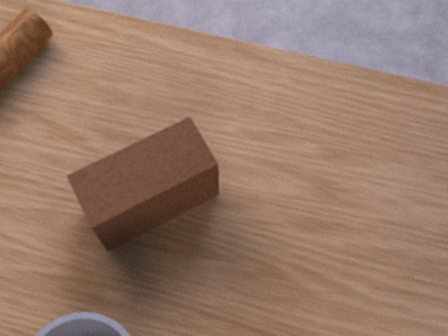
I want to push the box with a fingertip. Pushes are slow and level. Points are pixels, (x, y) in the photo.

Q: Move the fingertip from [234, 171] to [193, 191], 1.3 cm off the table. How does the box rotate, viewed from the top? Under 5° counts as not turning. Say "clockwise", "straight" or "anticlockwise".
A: clockwise
